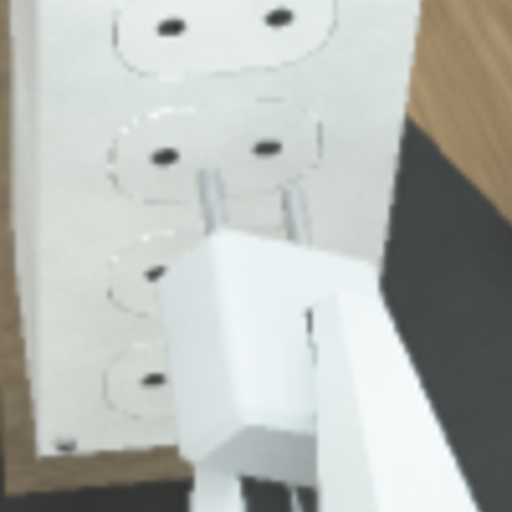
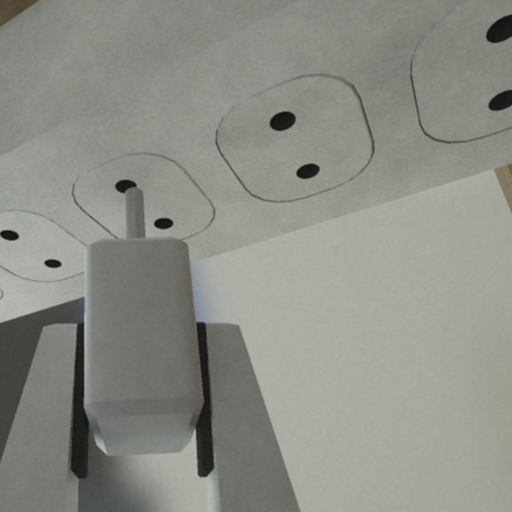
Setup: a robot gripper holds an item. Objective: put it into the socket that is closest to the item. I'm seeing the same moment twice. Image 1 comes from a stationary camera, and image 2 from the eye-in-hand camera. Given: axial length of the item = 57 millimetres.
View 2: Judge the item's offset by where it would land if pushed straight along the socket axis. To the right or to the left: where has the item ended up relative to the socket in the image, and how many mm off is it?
To the left, 3.0 mm
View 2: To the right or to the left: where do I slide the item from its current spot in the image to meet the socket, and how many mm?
To the right, 3.0 mm
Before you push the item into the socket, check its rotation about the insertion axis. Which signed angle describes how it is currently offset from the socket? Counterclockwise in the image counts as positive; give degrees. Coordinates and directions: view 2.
-32°
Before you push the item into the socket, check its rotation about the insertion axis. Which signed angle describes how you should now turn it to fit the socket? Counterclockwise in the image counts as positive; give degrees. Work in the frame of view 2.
+32°
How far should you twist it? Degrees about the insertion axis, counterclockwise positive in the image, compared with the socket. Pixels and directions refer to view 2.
+32
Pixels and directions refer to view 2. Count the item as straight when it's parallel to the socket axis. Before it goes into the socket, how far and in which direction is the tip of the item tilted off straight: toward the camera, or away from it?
2° away from the camera
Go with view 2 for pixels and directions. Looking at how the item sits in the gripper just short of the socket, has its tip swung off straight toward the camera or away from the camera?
Its tip has swung 2° away from the camera.
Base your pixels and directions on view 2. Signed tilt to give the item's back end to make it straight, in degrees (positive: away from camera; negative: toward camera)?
+2°
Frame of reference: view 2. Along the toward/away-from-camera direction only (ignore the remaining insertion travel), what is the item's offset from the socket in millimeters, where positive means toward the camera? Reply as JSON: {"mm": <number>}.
{"mm": 4.5}
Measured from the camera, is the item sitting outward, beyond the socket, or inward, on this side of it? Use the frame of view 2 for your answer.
Inward
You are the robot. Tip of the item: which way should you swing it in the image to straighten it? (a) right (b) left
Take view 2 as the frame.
a
